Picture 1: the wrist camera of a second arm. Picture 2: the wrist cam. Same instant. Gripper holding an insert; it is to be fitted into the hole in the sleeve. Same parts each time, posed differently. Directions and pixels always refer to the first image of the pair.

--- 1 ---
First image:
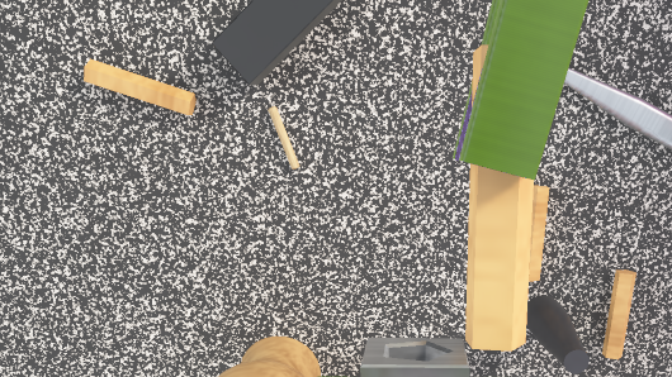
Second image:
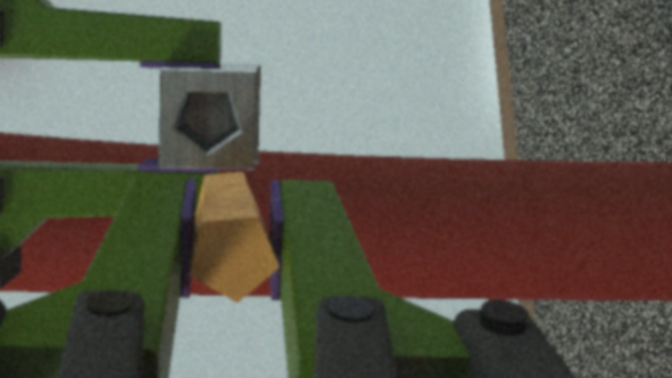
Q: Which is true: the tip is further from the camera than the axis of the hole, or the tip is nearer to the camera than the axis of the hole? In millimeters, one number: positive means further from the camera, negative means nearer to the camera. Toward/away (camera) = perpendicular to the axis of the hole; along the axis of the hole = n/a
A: +4.7

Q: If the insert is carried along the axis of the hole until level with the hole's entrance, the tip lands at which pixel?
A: (494, 345)

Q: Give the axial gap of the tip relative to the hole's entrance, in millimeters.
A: 0.3 mm

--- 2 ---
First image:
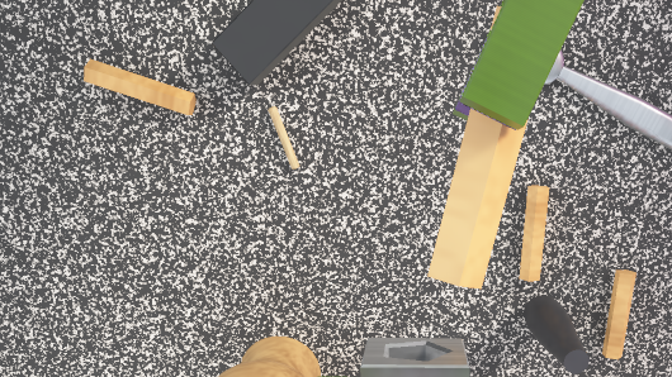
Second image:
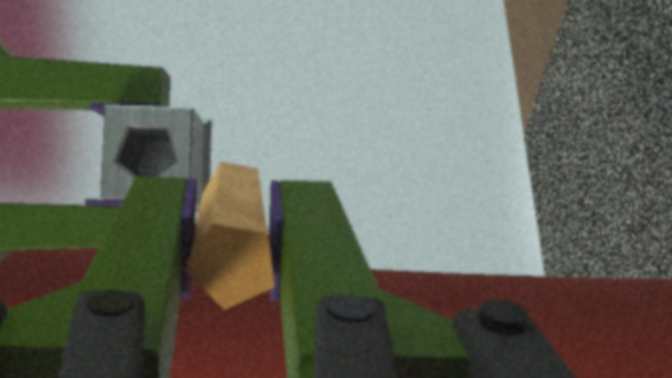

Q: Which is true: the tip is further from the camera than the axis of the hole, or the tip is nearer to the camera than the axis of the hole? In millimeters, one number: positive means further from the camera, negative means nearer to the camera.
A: +18.4

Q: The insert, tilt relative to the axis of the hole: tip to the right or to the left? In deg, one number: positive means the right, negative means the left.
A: -13.6

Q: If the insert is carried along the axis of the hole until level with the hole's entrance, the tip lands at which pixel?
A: (451, 326)

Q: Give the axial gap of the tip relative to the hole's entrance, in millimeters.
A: 9.5 mm

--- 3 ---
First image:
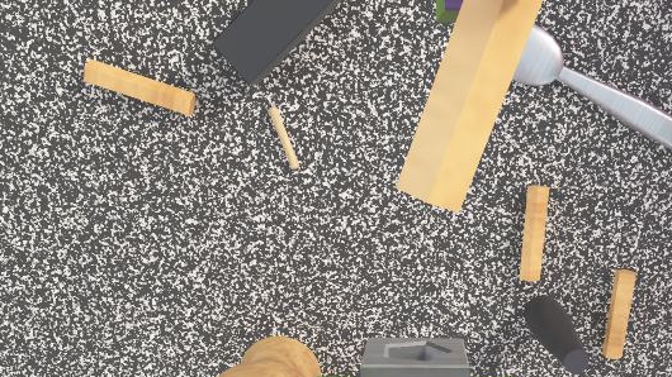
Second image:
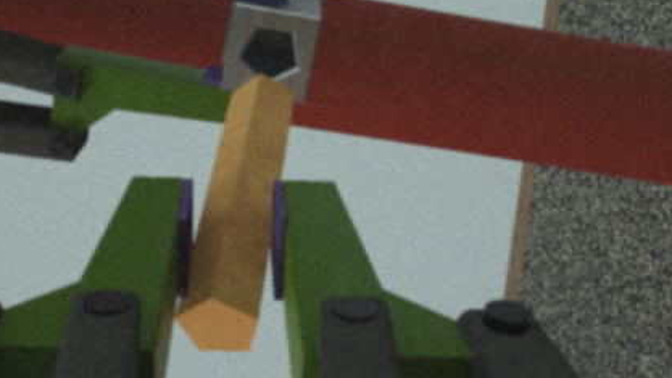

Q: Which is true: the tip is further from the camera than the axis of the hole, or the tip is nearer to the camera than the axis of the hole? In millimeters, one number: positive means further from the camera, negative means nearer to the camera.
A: 0.0

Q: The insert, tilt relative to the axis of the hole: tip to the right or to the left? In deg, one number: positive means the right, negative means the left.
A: -20.3

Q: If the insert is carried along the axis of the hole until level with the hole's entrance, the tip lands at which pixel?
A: (425, 350)

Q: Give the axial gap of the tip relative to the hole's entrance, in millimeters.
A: 27.1 mm
